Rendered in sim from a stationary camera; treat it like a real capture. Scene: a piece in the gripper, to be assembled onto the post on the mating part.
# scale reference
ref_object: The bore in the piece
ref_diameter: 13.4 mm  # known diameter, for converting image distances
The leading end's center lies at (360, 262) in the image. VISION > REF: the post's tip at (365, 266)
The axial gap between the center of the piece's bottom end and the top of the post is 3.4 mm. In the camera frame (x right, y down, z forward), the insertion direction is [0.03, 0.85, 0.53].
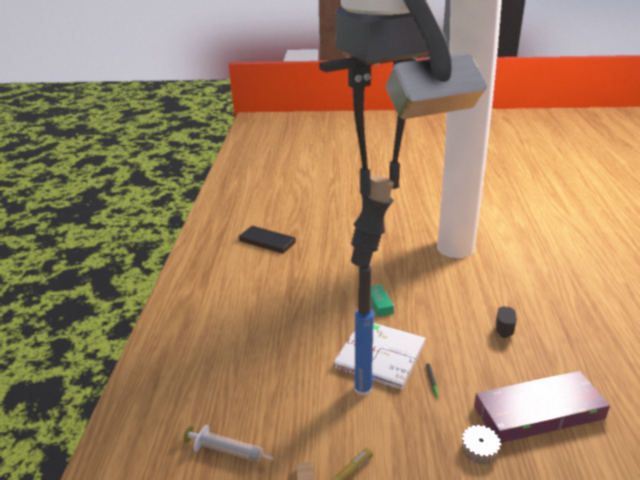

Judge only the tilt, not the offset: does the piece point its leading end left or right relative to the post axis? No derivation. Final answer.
Left
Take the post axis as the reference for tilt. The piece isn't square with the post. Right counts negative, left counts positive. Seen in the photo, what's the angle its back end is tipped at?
-13°
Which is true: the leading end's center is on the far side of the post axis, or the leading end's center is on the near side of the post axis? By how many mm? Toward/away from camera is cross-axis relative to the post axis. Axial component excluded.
0 mm
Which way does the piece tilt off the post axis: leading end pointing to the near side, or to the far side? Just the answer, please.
Near side
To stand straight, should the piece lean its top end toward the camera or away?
toward
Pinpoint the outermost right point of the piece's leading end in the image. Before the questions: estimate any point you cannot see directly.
(369, 264)
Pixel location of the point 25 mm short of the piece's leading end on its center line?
(366, 239)
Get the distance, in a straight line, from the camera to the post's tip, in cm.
55.9 cm
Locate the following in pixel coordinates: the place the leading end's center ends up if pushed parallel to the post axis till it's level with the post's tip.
(360, 265)
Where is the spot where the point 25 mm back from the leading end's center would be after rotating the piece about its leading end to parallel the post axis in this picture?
(360, 240)
